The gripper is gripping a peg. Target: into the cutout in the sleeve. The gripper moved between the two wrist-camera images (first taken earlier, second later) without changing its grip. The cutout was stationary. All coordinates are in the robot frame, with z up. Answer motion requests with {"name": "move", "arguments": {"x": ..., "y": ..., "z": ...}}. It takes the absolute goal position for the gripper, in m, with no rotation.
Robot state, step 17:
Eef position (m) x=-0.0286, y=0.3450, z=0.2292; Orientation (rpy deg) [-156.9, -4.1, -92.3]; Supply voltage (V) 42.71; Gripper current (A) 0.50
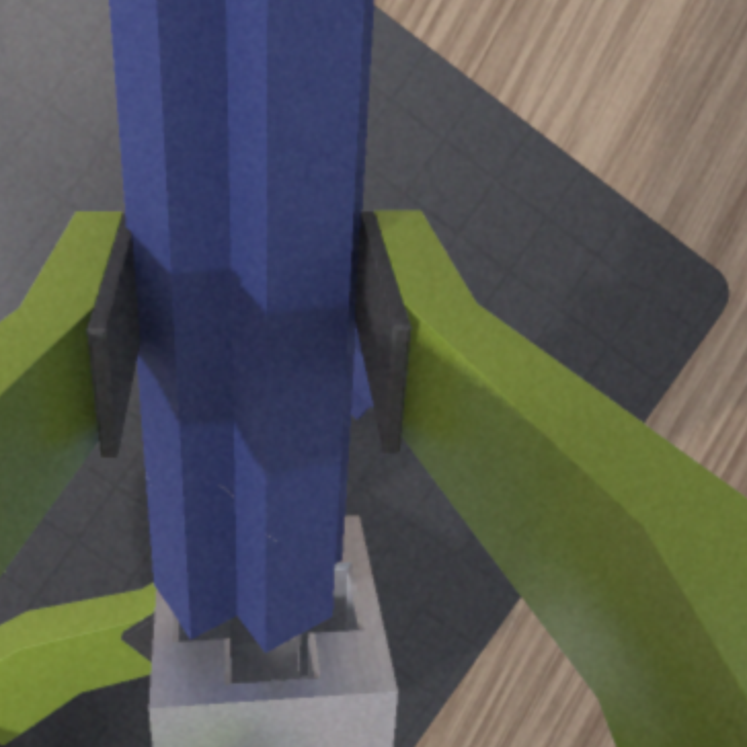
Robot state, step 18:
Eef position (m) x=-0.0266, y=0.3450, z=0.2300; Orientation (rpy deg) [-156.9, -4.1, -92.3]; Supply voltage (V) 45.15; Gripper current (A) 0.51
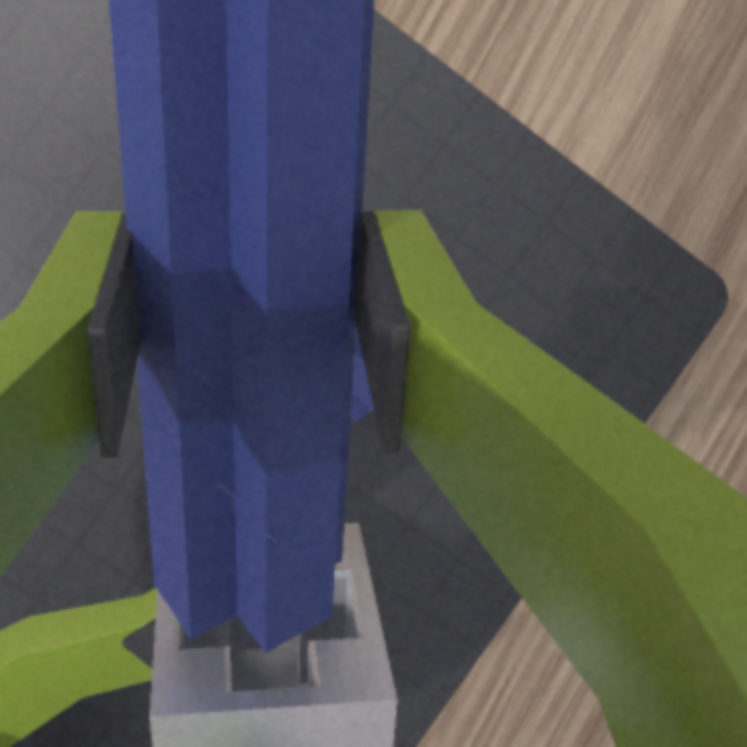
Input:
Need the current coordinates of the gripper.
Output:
x=-0.0266, y=0.3450, z=0.2300
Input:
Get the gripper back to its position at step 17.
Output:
{"name": "move", "arguments": {"x": -0.0286, "y": 0.3450, "z": 0.2292}}
